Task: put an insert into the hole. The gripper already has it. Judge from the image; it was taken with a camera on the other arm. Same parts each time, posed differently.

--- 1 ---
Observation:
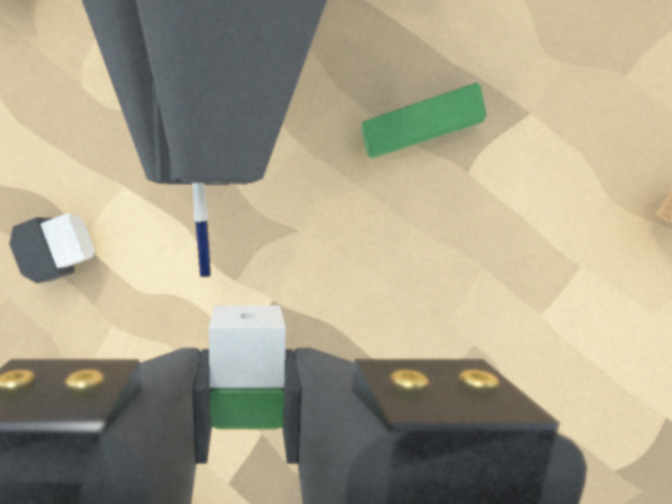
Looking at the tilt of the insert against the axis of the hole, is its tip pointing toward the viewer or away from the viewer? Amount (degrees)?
1° toward
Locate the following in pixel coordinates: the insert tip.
[205, 275]
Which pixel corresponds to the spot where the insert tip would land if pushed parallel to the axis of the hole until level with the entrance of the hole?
[206, 311]
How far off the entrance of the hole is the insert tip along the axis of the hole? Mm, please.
8.2 mm

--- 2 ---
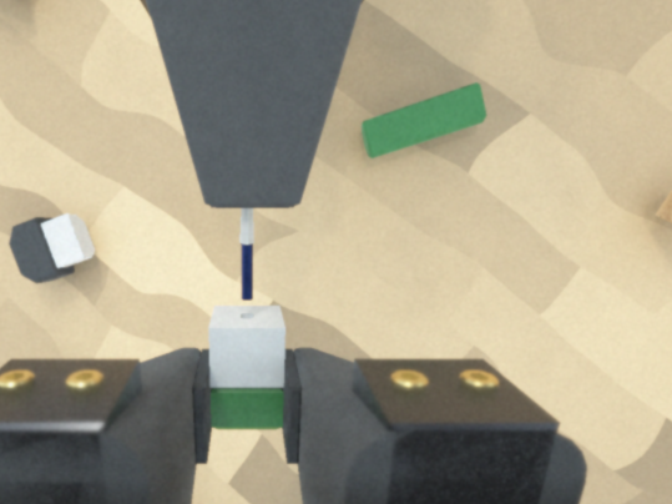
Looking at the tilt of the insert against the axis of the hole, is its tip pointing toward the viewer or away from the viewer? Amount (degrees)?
0°
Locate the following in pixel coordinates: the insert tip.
[247, 298]
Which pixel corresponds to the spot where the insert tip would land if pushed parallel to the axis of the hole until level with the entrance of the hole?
[247, 315]
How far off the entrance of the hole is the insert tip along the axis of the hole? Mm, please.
4.0 mm

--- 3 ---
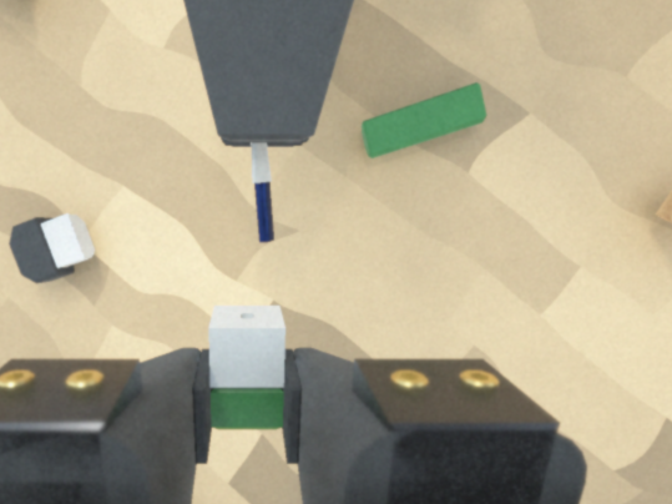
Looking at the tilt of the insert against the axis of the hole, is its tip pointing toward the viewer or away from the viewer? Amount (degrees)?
0°
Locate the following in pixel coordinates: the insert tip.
[266, 241]
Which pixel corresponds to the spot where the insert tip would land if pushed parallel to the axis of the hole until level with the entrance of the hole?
[266, 312]
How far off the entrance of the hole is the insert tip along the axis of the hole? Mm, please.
16.0 mm

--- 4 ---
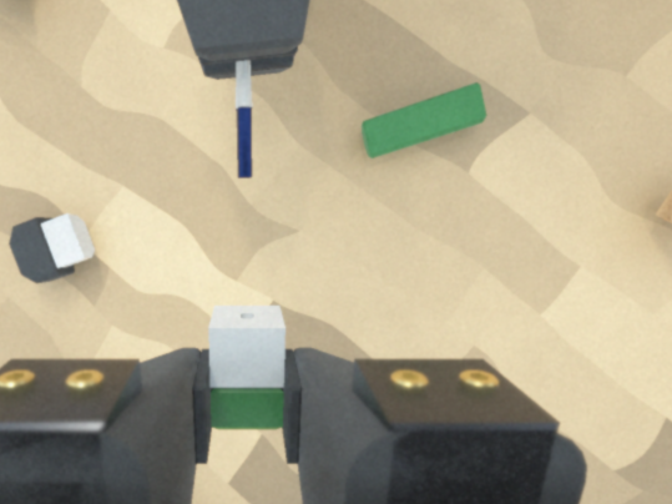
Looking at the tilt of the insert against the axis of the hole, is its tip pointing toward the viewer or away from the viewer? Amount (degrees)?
2° toward
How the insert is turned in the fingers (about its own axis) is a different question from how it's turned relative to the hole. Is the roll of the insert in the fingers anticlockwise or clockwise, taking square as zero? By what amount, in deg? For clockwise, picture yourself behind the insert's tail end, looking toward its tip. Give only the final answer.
9° anticlockwise
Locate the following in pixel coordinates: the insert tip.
[244, 177]
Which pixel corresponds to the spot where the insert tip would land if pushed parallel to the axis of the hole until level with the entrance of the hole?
[245, 321]
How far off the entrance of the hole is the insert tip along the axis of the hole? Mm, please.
28.9 mm

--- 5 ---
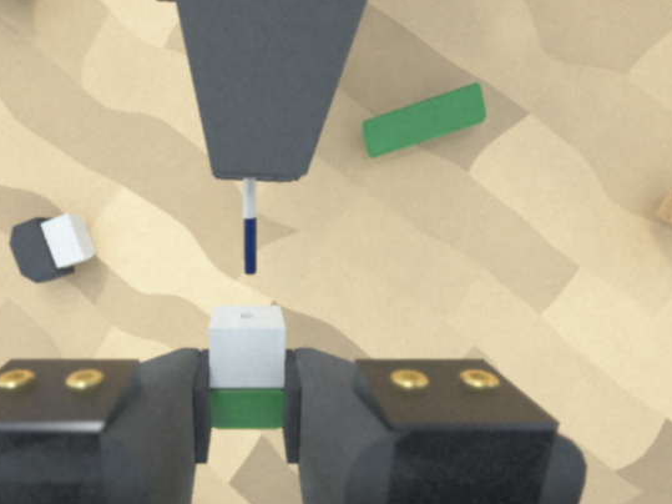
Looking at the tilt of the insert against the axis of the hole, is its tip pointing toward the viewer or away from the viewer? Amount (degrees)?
2° away
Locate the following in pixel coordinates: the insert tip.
[250, 272]
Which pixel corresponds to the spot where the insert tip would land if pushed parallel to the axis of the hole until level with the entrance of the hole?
[250, 312]
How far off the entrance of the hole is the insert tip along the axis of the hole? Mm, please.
9.1 mm

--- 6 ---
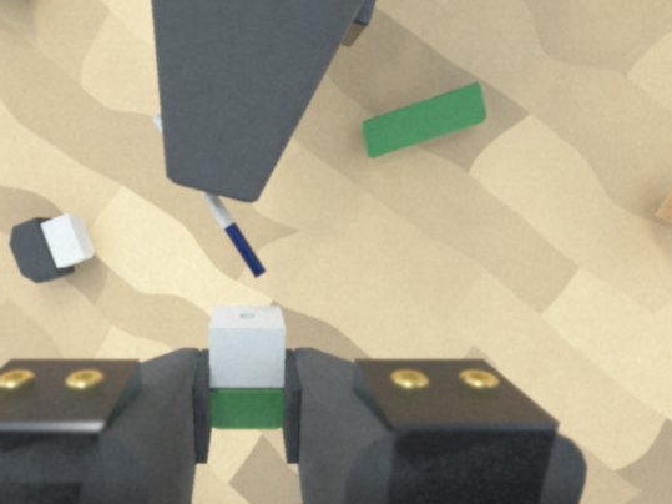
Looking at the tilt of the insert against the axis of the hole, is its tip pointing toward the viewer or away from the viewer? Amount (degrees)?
9° toward
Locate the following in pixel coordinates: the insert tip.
[261, 274]
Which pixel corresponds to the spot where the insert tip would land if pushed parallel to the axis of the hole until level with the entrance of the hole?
[260, 317]
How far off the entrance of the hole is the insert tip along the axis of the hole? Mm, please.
9.3 mm

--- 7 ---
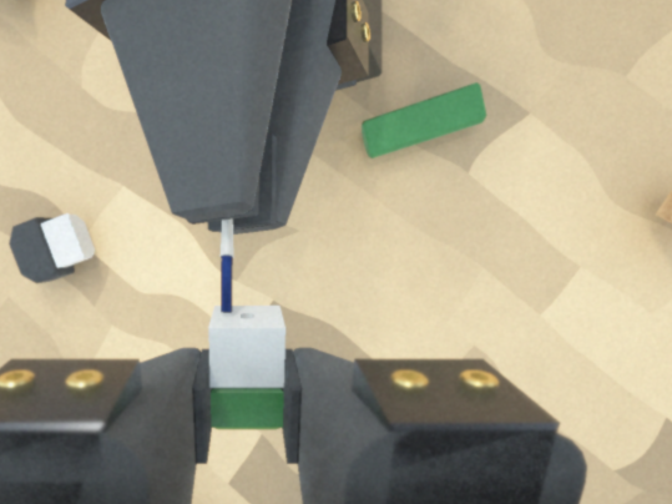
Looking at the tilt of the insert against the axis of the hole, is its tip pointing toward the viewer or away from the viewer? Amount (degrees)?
19° toward
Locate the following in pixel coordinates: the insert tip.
[226, 312]
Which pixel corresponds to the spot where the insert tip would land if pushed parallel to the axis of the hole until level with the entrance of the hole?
[226, 316]
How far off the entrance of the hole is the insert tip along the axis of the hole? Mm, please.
0.8 mm
